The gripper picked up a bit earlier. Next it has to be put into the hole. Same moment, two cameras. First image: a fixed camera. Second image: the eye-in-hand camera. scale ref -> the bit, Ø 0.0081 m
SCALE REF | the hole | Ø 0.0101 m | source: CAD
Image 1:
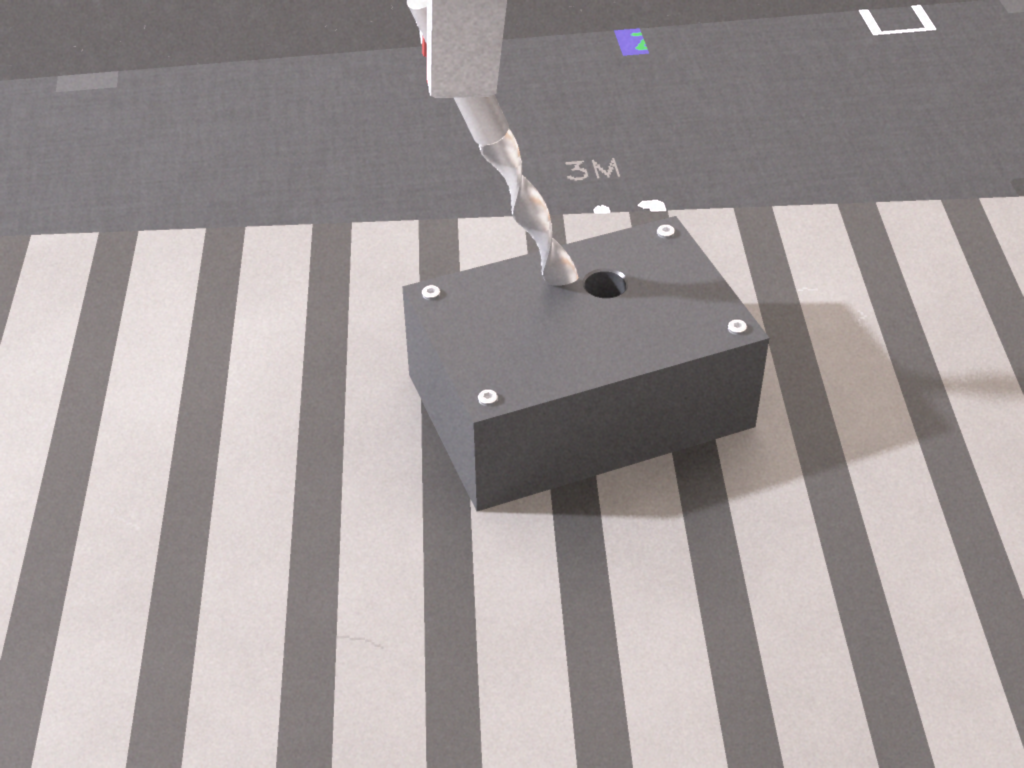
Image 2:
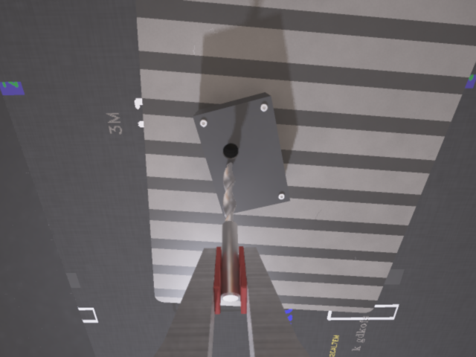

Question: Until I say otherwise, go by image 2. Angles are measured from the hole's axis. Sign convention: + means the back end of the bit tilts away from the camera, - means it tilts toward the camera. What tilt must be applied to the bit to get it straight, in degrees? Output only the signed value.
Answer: -20

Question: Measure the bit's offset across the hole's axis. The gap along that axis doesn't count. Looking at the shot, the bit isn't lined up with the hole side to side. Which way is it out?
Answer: Left

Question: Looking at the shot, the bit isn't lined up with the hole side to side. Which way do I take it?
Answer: Right

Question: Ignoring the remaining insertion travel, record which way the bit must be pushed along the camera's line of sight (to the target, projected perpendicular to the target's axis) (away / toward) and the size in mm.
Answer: Toward, 10 mm

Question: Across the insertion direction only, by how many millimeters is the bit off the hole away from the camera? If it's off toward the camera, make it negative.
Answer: +10 mm
